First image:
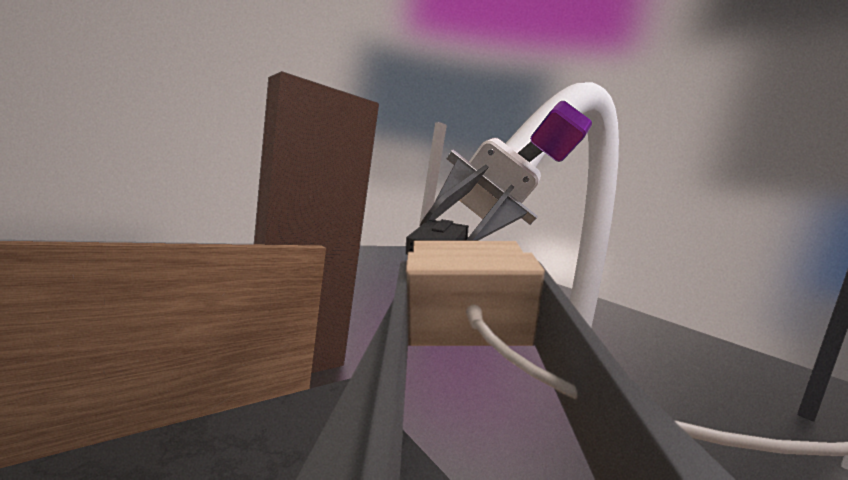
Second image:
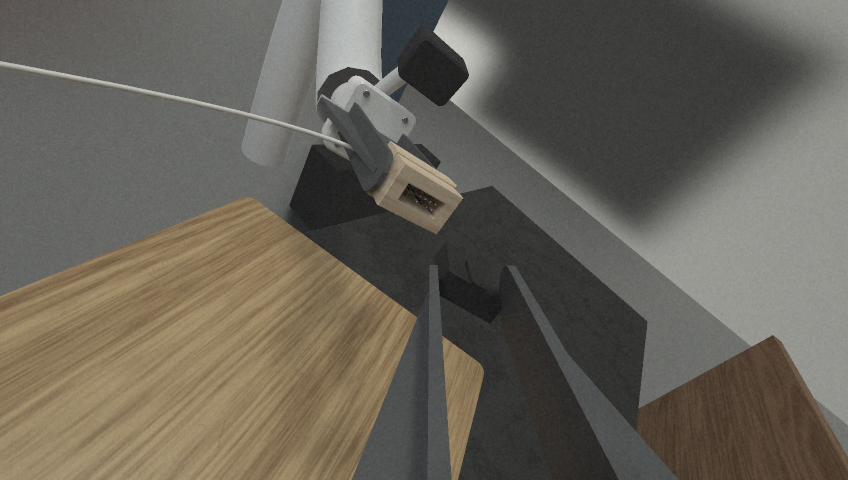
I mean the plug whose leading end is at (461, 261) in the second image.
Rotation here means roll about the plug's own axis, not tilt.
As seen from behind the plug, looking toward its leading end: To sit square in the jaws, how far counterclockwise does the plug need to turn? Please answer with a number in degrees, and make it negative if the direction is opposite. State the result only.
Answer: 32
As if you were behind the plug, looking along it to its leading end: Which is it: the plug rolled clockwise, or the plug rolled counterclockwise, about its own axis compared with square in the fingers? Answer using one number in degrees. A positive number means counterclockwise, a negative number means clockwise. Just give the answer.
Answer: -32
